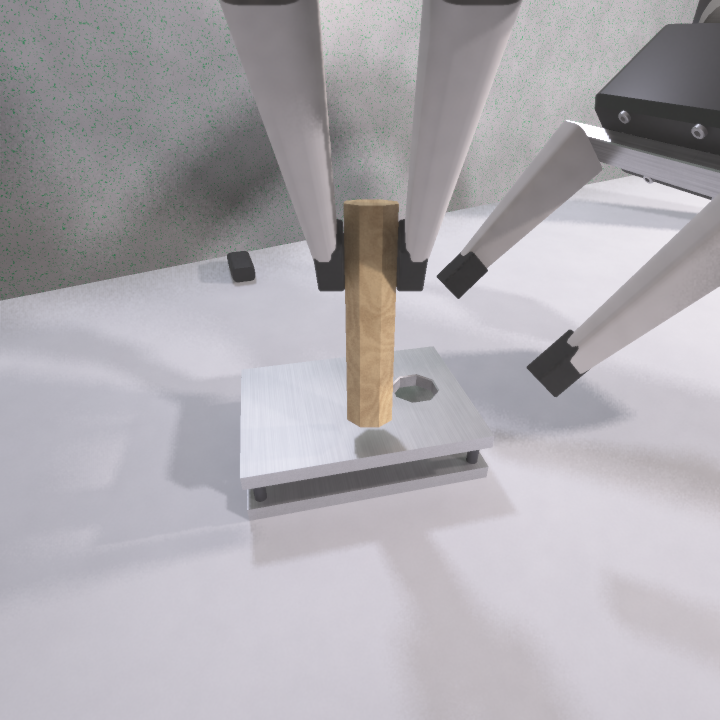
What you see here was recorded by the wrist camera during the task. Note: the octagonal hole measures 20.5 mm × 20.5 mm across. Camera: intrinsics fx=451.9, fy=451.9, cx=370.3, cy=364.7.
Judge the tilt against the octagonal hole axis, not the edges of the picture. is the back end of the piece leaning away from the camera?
yes
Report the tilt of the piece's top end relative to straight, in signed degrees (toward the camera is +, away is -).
-7°
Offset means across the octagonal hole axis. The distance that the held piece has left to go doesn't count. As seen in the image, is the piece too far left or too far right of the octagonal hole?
Too far left
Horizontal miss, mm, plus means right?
-19 mm
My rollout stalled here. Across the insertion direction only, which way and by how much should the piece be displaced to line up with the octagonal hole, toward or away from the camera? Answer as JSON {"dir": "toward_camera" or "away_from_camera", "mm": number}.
{"dir": "away_from_camera", "mm": 33}
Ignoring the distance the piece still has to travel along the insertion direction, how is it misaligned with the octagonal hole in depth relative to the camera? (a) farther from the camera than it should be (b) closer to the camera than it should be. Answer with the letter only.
b
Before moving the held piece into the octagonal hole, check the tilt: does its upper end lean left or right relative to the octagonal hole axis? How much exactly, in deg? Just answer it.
0°
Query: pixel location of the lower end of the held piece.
(369, 415)
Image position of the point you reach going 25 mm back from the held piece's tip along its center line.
(369, 359)
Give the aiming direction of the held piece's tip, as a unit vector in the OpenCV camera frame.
[-0.01, 0.90, 0.43]
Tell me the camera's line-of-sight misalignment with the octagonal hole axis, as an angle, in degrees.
54
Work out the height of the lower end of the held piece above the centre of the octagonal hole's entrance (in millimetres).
10
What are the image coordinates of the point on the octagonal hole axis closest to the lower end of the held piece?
(415, 371)
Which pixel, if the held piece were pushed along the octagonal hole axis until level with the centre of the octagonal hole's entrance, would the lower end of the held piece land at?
(369, 432)
